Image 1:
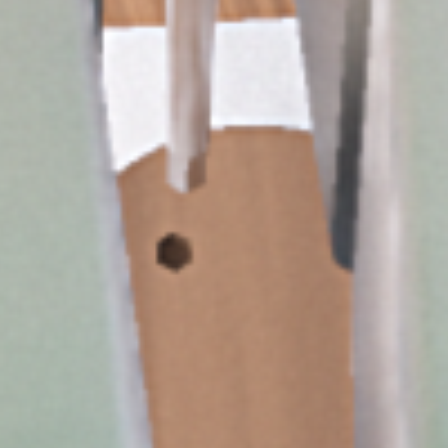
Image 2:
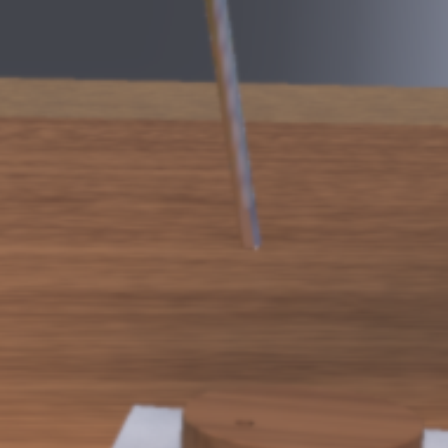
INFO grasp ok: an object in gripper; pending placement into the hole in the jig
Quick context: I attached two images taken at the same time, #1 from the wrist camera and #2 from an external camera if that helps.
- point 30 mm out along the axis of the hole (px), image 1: (182, 205)
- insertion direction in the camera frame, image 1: [0.02, 0.42, 0.91]

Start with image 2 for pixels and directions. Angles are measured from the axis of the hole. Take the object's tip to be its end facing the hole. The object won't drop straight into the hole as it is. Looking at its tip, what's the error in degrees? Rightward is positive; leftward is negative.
+11.2°

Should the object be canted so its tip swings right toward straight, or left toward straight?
Left

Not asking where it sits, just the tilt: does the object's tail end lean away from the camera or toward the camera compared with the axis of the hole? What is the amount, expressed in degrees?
away, 0.4 degrees

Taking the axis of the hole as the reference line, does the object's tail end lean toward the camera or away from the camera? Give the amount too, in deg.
away, 0.4 degrees
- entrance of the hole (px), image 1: (174, 251)
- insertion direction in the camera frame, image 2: [-0.04, 0.97, 0.23]
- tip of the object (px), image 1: (186, 173)
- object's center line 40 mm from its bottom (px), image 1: (191, 8)
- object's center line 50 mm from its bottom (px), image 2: (221, 42)
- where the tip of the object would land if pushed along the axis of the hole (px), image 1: (174, 246)

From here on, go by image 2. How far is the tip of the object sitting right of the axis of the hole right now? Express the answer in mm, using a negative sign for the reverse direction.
-0.7
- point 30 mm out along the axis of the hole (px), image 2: (251, 303)
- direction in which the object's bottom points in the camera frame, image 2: [0.16, 0.97, 0.20]
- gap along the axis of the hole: 43.9 mm
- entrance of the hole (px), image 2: (244, 423)
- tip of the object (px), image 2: (251, 247)
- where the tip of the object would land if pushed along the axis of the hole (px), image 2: (241, 422)
